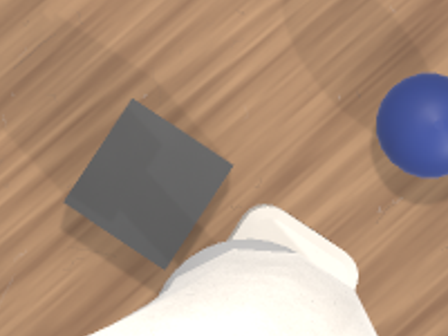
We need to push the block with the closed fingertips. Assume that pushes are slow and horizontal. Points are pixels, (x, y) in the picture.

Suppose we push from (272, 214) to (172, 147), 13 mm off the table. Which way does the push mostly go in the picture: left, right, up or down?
left

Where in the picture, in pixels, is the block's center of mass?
(149, 182)

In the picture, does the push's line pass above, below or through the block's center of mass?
Above it

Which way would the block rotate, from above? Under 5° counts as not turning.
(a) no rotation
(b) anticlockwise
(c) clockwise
b
